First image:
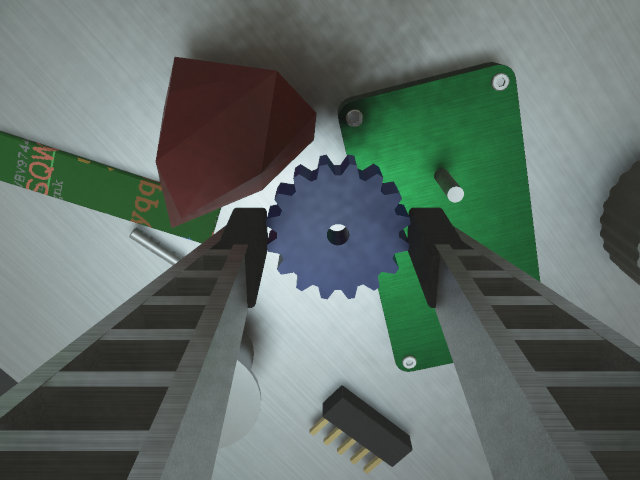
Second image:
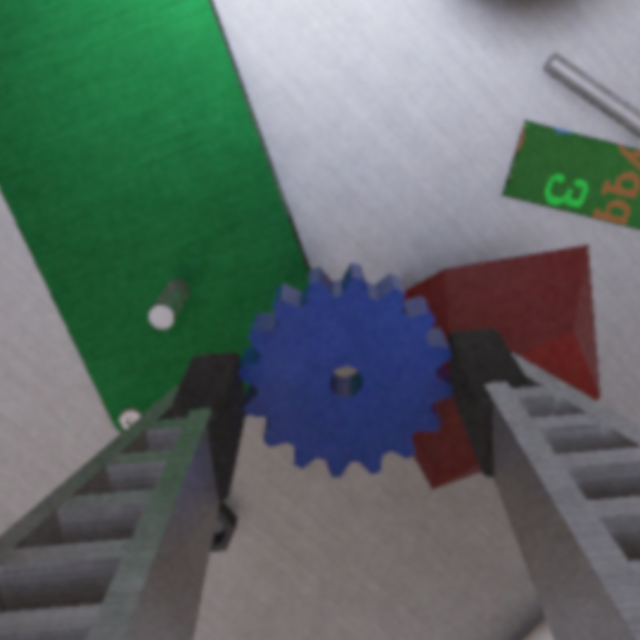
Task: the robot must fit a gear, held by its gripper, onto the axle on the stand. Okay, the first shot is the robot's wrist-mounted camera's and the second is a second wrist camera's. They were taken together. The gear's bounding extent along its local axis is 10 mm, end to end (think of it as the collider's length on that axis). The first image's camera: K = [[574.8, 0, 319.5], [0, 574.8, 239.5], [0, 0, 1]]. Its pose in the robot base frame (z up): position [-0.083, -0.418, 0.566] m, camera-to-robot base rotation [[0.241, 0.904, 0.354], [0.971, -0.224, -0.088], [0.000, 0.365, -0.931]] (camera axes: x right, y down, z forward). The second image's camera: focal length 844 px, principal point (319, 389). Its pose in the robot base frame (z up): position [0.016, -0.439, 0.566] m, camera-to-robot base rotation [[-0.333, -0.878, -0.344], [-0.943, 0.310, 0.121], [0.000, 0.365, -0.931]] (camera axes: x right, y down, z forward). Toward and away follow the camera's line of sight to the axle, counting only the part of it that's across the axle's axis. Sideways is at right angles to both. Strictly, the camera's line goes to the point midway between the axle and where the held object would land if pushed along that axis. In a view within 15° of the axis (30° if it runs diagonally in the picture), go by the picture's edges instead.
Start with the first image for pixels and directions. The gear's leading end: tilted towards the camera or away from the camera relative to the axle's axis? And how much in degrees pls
0.0 degrees
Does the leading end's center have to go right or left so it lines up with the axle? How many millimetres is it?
33.7 mm right
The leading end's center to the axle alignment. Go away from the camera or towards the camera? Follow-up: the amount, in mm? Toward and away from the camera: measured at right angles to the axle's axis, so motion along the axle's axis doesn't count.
18.2 mm away
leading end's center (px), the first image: (336, 221)
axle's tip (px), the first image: (455, 194)
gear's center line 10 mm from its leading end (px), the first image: (338, 234)
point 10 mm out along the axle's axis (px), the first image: (463, 204)
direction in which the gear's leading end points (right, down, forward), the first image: [0.00, -0.36, 0.93]
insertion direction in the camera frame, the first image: [0.00, -0.36, 0.93]
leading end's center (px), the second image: (344, 361)
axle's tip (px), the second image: (161, 317)
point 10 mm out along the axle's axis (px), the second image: (152, 331)
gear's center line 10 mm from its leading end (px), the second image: (346, 381)
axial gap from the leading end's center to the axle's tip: 31.9 mm
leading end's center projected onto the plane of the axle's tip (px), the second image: (340, 311)
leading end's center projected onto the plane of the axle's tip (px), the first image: (334, 186)
